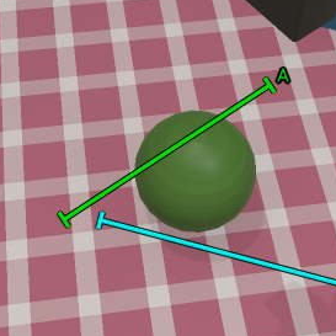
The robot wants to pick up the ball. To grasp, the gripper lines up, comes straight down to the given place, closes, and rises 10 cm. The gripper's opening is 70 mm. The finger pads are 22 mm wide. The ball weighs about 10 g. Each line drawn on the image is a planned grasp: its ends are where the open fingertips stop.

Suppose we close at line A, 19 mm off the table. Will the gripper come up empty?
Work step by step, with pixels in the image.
Open fingertips: (63, 219) and (269, 85)
Way in: clear.
The fingers overlap it by 14 mm from their tips.
Width at the pads: 30 mm
Once gripped, the pads press on it about 10° from head-on.
Weight: about 10 g
Center of mass: (194, 171), 6 mm horizontally from the middle of where it's gripped
The pads can hold that.
Answer: No
